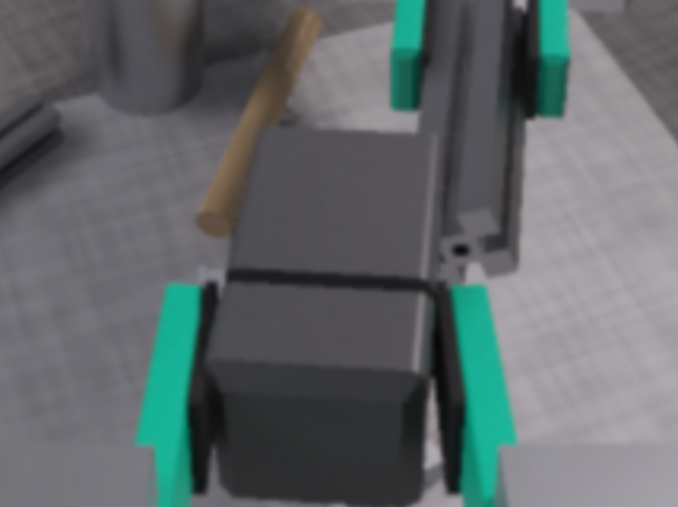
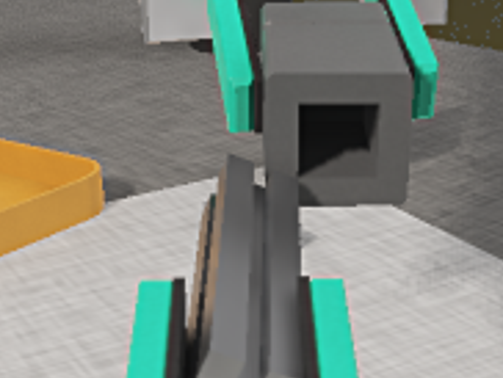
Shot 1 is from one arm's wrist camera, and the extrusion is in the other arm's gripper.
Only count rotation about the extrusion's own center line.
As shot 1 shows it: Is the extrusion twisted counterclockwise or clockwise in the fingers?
counterclockwise
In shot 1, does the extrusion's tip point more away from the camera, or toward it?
toward
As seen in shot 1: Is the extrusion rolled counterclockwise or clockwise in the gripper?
counterclockwise
